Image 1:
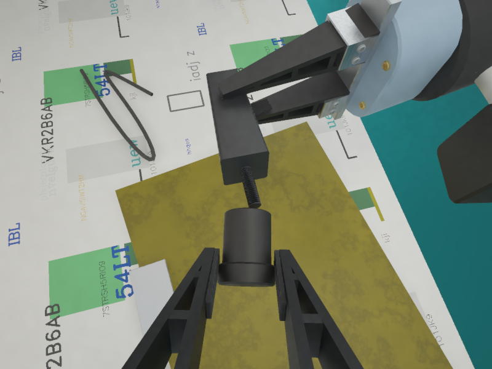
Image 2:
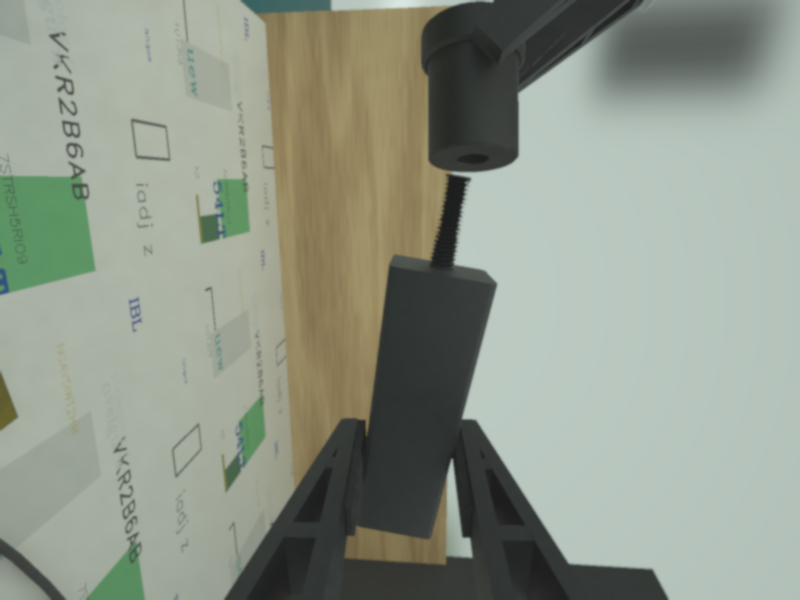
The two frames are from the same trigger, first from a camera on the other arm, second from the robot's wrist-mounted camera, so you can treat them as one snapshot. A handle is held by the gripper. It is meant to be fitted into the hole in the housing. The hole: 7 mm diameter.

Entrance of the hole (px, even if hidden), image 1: [247, 214]
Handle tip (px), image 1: [255, 206]
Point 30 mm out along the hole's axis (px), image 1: [249, 151]
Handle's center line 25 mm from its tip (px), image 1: [243, 161]
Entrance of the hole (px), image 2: [472, 159]
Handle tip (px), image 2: [458, 175]
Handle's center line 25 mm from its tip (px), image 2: [437, 287]
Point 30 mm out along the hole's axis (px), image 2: [473, 293]
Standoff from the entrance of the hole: 4.6 mm
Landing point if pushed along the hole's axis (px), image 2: [458, 154]
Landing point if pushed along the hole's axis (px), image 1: [254, 216]

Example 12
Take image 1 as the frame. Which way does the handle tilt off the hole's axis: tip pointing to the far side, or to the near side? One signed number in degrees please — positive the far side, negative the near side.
-10

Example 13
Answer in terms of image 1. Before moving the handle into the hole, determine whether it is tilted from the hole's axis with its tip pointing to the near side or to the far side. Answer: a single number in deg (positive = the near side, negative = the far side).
10

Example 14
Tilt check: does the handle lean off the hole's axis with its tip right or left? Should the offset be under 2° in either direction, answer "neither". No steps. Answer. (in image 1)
Right

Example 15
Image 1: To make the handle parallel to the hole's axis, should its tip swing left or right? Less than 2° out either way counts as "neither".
Left

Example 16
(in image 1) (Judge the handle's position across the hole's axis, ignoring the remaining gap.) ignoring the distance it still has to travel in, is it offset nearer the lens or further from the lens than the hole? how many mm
further from the lens, 3.5 mm

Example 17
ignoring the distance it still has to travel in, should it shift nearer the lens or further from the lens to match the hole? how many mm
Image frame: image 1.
nearer the lens, 3.5 mm

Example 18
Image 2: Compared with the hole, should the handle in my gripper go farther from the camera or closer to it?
It should go farther from the camera.

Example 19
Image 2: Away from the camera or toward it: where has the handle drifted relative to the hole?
Toward it

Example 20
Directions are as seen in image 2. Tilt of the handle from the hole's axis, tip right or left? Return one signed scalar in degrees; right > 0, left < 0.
11

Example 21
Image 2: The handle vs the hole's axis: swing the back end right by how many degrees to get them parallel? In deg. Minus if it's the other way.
11
